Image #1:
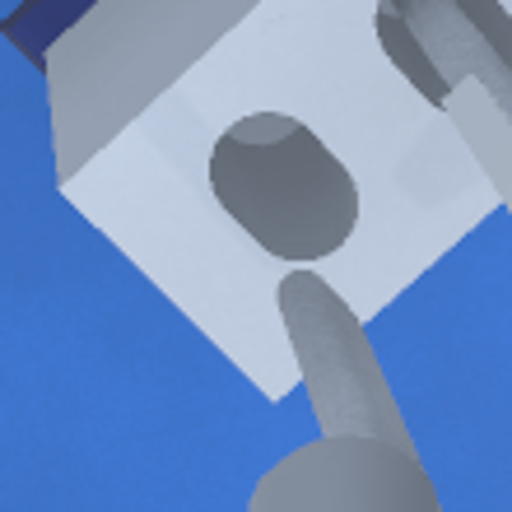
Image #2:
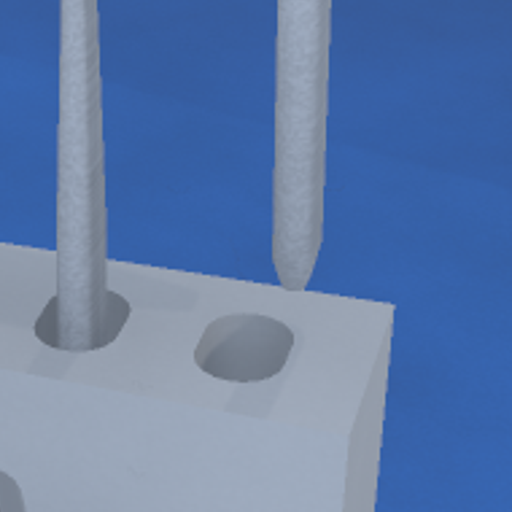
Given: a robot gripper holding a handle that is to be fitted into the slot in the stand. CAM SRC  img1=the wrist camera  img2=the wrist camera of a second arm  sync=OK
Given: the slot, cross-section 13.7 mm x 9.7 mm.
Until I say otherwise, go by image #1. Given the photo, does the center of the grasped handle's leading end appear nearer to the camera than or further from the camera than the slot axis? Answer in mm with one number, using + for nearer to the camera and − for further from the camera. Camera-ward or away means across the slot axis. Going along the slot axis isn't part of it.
-8
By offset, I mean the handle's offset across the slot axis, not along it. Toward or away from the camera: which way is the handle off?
Away from the camera
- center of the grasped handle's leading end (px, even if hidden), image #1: [313, 298]
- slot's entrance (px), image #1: [285, 188]
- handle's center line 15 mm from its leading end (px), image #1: [336, 356]
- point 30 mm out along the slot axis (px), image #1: [331, 311]
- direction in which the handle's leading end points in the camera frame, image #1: [-0.21, -0.45, 0.87]
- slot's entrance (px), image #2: [243, 346]
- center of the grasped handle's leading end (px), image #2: [296, 279]
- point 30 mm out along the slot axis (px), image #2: [255, 101]
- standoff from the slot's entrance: 5 mm
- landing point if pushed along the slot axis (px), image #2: [293, 320]
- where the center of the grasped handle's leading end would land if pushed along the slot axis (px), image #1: [305, 276]
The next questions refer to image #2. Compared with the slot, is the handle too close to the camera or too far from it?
Too far
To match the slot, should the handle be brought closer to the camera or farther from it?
Closer
